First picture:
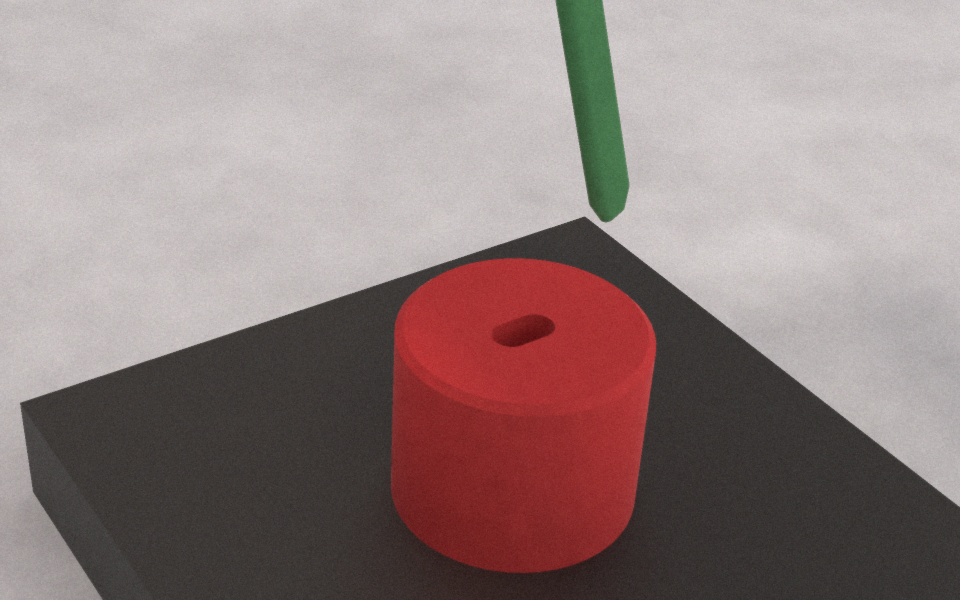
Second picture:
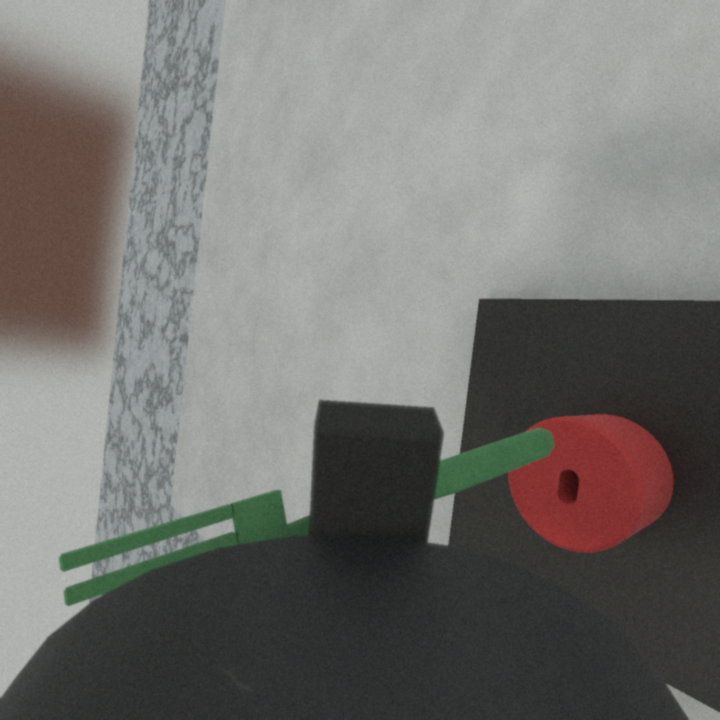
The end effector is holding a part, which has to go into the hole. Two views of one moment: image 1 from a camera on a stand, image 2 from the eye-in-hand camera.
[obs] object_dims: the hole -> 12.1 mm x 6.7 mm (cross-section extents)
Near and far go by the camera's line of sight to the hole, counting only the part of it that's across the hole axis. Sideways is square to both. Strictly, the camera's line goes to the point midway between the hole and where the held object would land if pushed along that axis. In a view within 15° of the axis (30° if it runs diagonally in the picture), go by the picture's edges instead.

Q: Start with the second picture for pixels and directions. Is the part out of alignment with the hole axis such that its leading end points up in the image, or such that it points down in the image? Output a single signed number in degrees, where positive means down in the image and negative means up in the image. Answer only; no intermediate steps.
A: -6
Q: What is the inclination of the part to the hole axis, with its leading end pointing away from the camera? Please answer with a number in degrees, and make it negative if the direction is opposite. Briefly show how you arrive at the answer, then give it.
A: Leading end at (549, 439)
50 mm back along its center line: (433, 481)
If it were straight, that would be at (455, 452)
The difference has a component of 32.4 px farther from the camera
At about 3.23 px/mm, that's 32.4 / 3.23 = 10.0 mm
Its back end leans asin(10.0 / 50) = 12° that way, so its leading end points closer to the camera
So: -12
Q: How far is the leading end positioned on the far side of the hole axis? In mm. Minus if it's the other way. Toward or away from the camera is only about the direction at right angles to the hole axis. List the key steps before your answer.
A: The second picture: leading end at (549, 439), hole at (568, 486)
The first picture: leading end at (612, 213), hole at (523, 330)
Let g be the gap along the axis, d the offset away from the second picture's camera, and s the offset downward in the second picture
s ≈ -15.7 mm
In the second picture it looks -0.9 mm out along the axis: 0.42 g + 0.9 d + 0.1 s = -0.9
In the first picture it looks 21.1 mm out along the axis: 0.81 g + 0.24 d - 0.54 s = 21.1
Solving: g = 17.8 mm, d = -7.6 mm
So: -7.6
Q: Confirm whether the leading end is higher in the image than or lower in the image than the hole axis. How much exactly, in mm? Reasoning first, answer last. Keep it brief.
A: Leading end at (549, 439), hole at (568, 486)
Gap along the axis ≈ 18.0 mm
Pushed straight in, it lands at (573, 436)
Its miss has a component of 48.6 px up in the image
Scale that way ≈ 3.09 px/mm
Offset = 48.6 / 3.09 = 15.7 mm
So: higher, 15.7 mm
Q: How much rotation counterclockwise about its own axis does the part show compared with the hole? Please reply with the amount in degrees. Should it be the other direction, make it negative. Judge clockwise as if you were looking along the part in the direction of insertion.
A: 16
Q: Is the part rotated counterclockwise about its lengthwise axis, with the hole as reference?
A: yes
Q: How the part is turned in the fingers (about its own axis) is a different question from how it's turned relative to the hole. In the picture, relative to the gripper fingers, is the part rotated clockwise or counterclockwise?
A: It's rotated counterclockwise.
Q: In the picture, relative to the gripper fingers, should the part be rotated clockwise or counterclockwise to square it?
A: It should be rotated clockwise.
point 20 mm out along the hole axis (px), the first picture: (531, 232)
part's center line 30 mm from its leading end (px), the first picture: (588, 57)
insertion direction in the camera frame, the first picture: [-0.05, 0.82, 0.58]
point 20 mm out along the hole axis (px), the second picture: (540, 495)
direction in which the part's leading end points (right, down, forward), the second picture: [0.82, -0.12, 0.56]
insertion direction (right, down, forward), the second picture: [0.73, 0.06, 0.68]
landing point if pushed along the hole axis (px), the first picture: (602, 299)
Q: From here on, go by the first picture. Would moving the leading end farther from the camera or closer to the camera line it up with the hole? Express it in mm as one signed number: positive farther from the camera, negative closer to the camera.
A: -11.5
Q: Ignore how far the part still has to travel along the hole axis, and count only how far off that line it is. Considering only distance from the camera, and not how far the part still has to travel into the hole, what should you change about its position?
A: Move it closer to the camera
